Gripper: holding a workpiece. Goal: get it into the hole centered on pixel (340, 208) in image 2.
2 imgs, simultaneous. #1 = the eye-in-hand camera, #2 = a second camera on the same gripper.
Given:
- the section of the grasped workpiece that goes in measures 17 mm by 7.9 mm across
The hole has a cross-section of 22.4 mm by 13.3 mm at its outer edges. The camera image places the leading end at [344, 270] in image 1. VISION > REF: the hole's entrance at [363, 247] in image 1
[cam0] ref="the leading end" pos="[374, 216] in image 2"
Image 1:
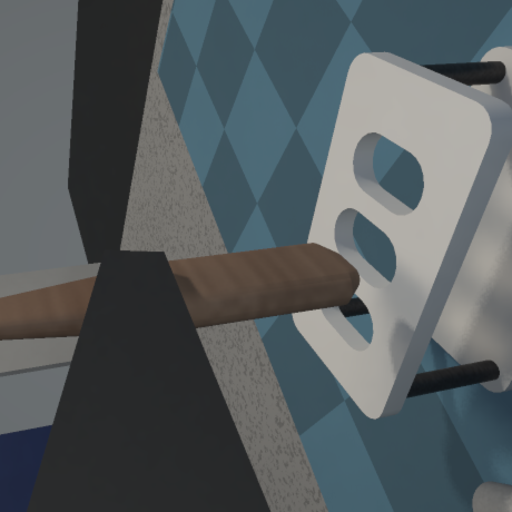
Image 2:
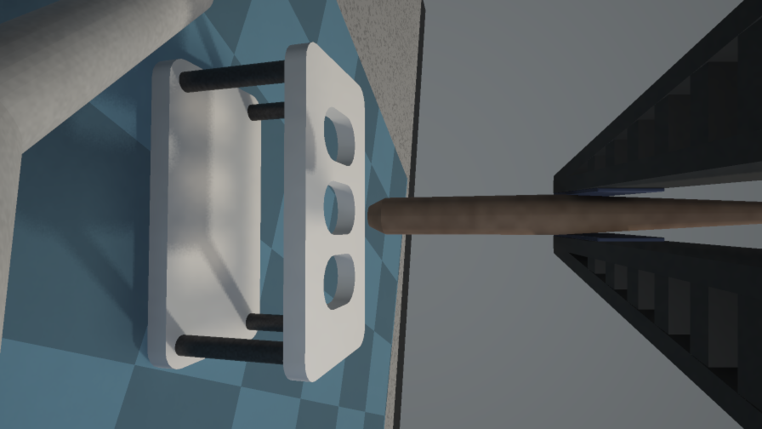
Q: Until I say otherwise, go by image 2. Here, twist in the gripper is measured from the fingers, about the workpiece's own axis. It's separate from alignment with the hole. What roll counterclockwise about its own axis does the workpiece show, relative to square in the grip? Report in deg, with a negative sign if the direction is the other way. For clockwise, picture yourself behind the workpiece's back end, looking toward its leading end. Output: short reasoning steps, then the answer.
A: Across its leading end, its midline runs from [373, 205] to [374, 226]
Square in the fingers, that would run from [373, 205] to [374, 226]
So it's rolled about 0°
=> 0

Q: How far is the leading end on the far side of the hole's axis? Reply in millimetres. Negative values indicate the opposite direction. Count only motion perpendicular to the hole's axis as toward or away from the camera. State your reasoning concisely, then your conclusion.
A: Image 2: leading end at [374, 216], hole at [340, 208]
Image 1: leading end at [344, 270], hole at [363, 247]
Let g be the gap along the axis, d the offset away from image 2's camera, and s the offset downward in image 2
s ≈ 1.9 mm
In image 2 it looks 7.5 mm out along the axis: 0.93 g + 0.35 d = 7.5
In image 1 it looks 4.2 mm across the axis (down is positive): -0.56 d - 0.83 s = 4.2
Solving: g = 11.9 mm, d = -10.3 mm
=> -10.3

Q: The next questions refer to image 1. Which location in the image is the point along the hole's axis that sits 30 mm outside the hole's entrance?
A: [240, 263]

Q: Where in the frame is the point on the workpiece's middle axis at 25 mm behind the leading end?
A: [231, 286]

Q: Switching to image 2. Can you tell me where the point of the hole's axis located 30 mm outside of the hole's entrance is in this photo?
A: [458, 206]

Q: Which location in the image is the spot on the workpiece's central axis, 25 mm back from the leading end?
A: [486, 215]

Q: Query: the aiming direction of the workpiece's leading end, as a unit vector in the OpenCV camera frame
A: [-0.96, 0.01, 0.27]

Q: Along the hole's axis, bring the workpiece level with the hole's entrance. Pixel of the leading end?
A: [325, 216]

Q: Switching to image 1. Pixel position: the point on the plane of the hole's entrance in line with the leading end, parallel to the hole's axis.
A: [394, 263]

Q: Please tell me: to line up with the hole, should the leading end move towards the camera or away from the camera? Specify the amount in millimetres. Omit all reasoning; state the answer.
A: 9.5 mm away

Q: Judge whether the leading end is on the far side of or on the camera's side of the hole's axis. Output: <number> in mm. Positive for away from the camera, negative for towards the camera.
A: -9.5
